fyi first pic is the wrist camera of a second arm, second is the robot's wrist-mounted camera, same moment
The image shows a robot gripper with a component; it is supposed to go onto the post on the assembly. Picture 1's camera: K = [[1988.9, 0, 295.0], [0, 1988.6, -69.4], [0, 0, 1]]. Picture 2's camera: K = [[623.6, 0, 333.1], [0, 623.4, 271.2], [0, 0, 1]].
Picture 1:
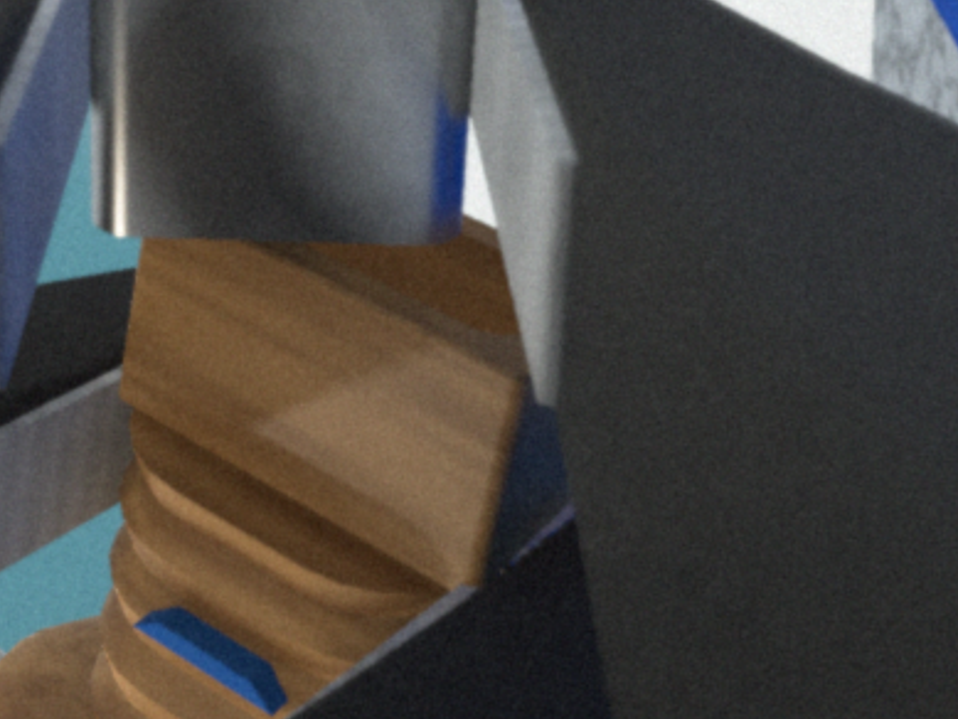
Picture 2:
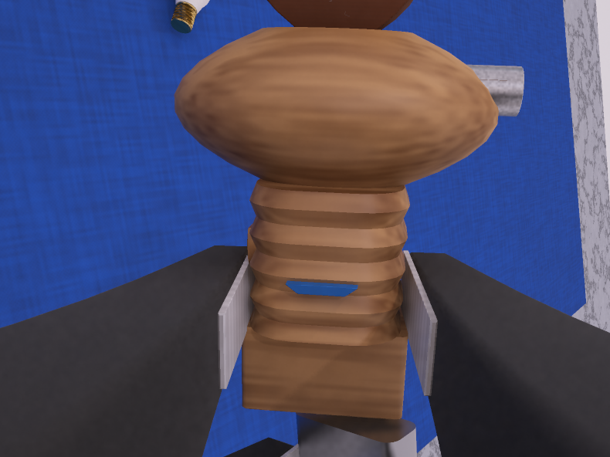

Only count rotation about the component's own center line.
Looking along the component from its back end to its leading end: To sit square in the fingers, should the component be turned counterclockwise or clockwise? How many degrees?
counterclockwise, 5 degrees
